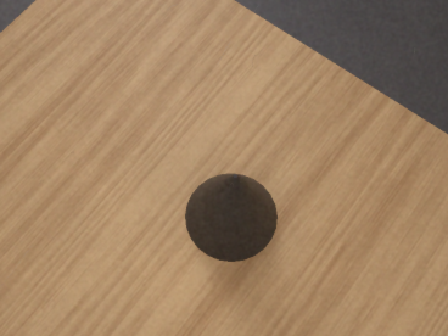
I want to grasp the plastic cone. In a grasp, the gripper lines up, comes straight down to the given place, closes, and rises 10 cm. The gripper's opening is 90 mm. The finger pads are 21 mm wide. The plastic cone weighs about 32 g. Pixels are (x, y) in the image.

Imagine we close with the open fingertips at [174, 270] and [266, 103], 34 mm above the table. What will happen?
It's held firmly, and lifts cleanly.
